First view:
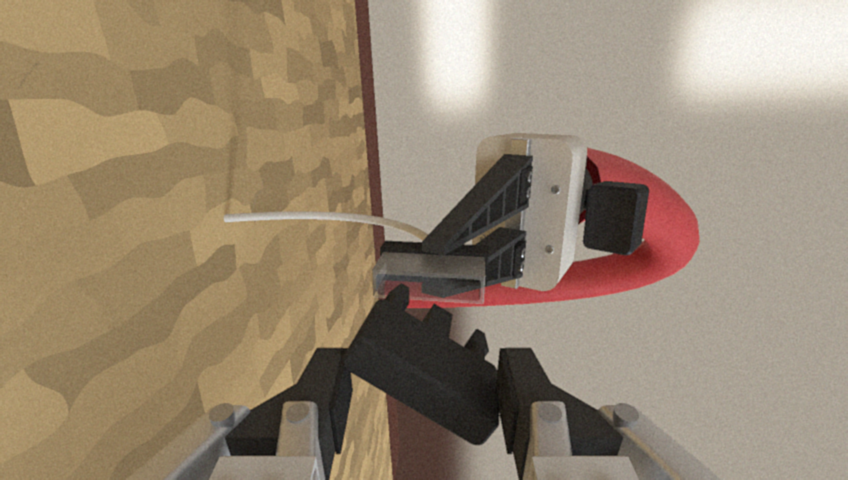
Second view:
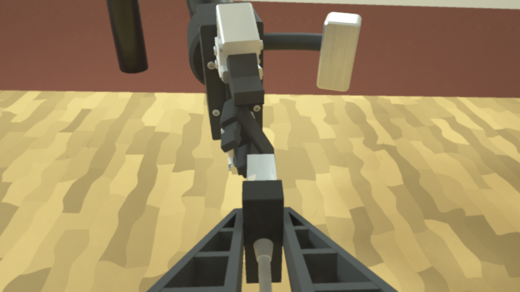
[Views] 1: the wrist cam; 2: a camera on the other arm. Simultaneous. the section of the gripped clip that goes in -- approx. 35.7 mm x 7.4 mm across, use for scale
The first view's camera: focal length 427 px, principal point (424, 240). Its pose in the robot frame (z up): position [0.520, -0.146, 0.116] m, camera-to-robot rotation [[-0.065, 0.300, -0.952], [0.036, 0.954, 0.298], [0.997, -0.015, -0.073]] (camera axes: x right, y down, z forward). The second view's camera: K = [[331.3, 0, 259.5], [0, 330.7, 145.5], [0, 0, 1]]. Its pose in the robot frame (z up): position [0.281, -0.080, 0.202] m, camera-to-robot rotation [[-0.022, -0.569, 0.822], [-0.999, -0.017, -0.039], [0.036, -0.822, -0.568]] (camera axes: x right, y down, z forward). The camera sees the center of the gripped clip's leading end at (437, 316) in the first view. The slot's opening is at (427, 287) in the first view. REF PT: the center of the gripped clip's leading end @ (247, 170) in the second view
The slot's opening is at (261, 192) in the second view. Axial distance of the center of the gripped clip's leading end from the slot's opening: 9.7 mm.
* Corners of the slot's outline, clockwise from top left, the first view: (375, 273), (481, 279), (480, 301), (376, 294)
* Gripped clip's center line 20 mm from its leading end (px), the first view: (430, 348)
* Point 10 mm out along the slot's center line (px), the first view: (423, 299)
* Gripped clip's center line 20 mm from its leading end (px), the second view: (248, 147)
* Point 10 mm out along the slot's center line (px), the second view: (260, 177)
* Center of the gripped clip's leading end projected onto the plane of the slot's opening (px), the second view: (247, 184)
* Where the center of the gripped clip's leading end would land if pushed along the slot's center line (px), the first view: (440, 303)
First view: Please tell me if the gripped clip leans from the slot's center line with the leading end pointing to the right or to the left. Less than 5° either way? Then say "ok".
ok
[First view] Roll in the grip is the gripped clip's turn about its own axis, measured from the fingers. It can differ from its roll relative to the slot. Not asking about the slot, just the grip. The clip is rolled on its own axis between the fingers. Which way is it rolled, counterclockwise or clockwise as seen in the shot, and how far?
Clockwise, 30°
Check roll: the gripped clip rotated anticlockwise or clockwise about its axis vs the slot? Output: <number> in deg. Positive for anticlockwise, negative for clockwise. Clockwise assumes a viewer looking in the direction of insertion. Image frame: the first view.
-30
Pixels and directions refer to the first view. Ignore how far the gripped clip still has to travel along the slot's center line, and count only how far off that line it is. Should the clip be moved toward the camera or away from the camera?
toward the camera
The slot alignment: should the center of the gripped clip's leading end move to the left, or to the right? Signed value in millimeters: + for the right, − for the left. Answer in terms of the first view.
-6
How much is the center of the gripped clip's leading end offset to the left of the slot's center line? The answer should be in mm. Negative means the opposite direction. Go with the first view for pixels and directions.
-6
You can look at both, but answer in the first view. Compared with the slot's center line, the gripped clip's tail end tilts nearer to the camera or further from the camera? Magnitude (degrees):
2° nearer
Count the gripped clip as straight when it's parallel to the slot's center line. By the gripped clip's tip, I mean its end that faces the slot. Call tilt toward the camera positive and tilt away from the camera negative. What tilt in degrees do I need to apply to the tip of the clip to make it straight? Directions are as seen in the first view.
+2°
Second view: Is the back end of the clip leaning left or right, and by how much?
Right, 2°
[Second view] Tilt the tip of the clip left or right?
Right
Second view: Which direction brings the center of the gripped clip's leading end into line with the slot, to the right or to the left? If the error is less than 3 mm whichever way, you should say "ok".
Right
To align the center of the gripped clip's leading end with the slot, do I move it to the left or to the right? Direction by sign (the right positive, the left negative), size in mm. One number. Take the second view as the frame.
+6
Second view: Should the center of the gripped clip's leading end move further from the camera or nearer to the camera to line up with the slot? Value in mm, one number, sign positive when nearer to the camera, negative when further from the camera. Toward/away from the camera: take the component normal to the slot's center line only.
-4
